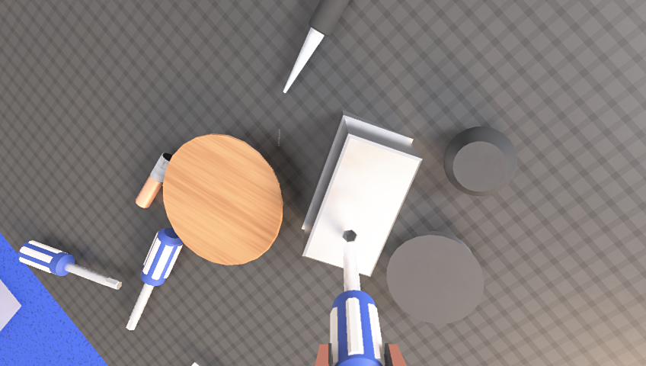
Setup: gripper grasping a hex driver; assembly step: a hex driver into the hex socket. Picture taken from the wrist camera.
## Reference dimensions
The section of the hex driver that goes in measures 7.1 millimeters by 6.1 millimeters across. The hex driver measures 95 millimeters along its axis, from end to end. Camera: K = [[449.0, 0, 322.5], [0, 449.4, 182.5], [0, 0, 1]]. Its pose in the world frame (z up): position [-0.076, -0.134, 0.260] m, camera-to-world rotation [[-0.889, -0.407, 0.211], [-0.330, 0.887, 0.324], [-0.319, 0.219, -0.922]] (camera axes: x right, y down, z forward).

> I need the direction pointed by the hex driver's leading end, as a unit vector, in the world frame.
[0.32, 0.00, -0.95]

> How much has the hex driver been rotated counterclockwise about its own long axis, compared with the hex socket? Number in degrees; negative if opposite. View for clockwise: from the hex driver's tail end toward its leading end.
19

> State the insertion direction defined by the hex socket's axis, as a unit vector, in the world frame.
[0.34, 0.00, -0.94]

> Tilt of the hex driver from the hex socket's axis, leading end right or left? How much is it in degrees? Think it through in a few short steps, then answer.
Leading end at (349, 247)
50 mm back along its center line: (353, 304)
If it were straight, that would be at (355, 305)
The difference has a component of 2.3 px left
At about 2.4 px/mm, that's 2.3 / 2.4 = 1.0 mm
Its tail end leans asin(1.0 / 50) = 1° that way, so its leading end points right
Final answer: right, 1°

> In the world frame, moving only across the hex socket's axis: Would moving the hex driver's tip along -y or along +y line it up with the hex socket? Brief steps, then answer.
Move right ≈ 0.9 mm, along [-0.84, -0.45, -0.30]
Move farther from the camera ≈ -3.5 mm, along [-0.42, 0.90, -0.15]
y: 0.9 × -0.45 + -3.5 × 0.9 = -3.6 mm
Final answer: -y

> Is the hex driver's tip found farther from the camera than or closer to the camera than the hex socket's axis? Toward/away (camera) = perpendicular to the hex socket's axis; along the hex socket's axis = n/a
farther

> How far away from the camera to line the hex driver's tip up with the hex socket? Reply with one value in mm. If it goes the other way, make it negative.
-3.5

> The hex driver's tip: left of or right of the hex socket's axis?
left

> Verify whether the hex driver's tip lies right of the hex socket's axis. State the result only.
no
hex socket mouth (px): (349, 236)
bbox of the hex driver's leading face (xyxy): [344, 242, 354, 252]
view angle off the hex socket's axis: 27°
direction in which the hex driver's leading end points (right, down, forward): [0.02, -0.34, 0.94]
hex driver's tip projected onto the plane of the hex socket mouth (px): (348, 242)
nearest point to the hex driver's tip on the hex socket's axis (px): (350, 241)
